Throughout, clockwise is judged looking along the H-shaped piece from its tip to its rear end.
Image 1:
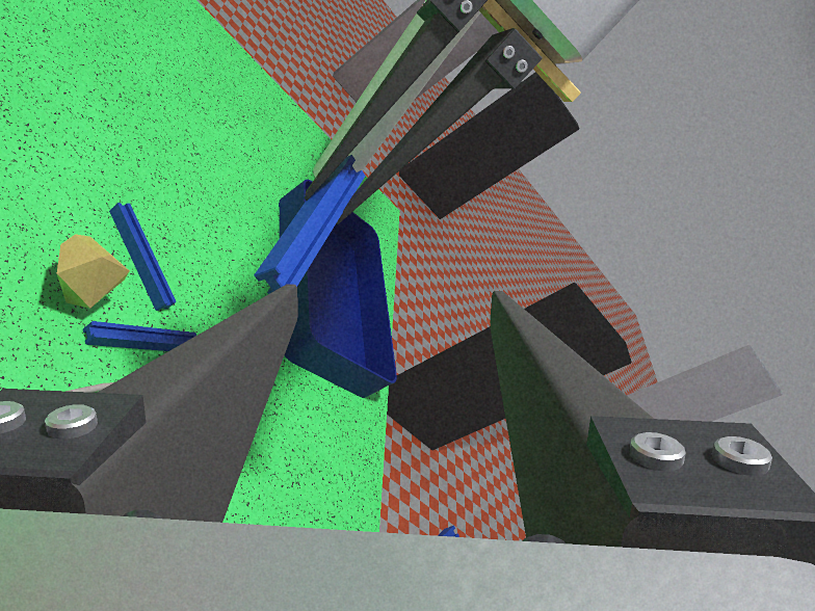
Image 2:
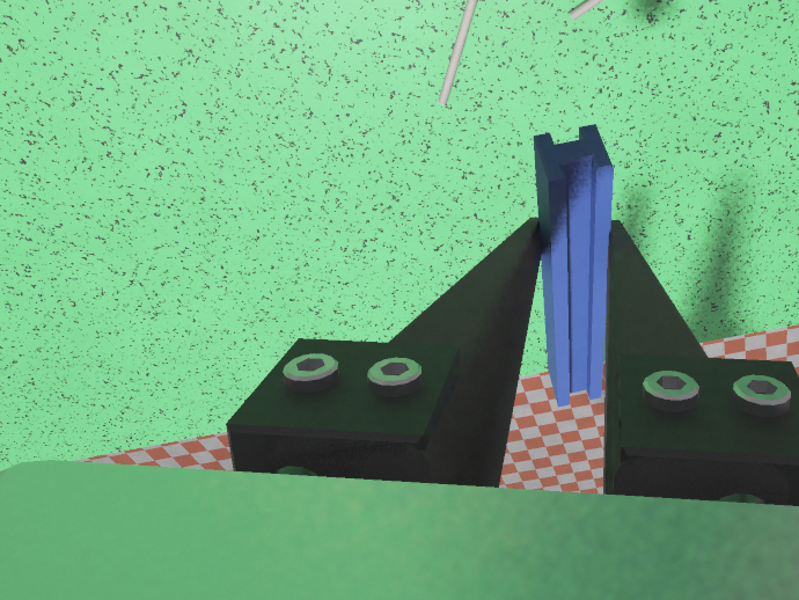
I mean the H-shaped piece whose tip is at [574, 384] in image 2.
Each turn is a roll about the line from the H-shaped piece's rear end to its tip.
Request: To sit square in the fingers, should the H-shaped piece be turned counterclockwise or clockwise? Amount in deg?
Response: 17 deg counterclockwise
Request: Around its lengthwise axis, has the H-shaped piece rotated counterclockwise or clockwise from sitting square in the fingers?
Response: clockwise
